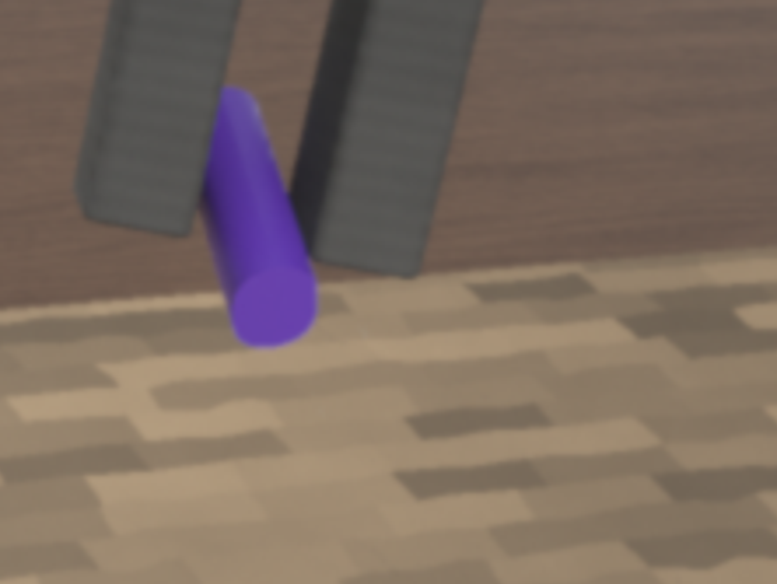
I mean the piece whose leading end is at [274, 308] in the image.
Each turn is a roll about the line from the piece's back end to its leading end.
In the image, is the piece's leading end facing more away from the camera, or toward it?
Toward
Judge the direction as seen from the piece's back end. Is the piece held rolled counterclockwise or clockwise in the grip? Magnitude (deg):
12.5° clockwise
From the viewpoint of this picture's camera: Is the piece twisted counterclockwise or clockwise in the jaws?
Counterclockwise
